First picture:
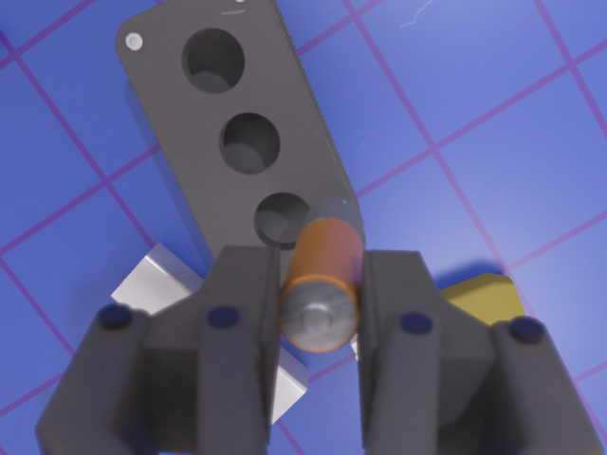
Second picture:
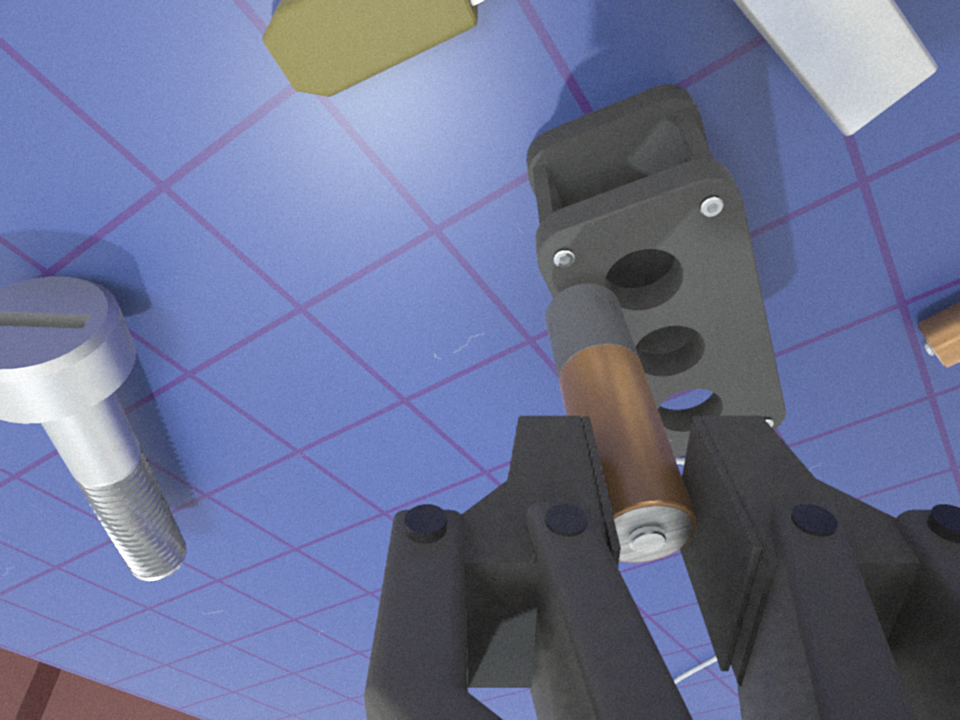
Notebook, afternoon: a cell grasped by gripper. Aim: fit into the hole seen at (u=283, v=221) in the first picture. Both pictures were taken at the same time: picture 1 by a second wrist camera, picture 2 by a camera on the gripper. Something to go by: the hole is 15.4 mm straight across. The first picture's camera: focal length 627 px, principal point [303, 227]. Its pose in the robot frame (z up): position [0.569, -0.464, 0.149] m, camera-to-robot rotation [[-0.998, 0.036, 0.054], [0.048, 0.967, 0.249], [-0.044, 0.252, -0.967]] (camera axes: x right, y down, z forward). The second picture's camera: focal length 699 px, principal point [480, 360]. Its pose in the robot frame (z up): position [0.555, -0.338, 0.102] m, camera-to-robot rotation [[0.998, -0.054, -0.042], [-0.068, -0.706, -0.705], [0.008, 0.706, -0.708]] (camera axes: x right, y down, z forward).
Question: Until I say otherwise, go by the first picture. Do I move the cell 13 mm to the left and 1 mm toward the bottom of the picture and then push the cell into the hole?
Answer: No. Swing the cell's rear end 3 deg to the right and 3 deg toward the top of the picture, pivoting on its tip. Then make that move, and slide it straight in.

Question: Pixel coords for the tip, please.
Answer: [334, 224]

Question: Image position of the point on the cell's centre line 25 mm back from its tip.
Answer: [327, 261]

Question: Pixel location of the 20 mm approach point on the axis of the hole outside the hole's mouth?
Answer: [276, 243]

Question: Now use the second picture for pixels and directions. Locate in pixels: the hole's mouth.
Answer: [643, 280]

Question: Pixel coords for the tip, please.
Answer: [582, 313]

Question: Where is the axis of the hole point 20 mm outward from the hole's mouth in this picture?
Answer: [663, 351]

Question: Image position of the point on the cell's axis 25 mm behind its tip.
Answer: [609, 406]

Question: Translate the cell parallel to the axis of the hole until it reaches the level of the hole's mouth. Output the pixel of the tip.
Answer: [578, 287]

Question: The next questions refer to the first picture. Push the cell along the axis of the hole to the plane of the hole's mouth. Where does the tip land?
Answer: [334, 217]
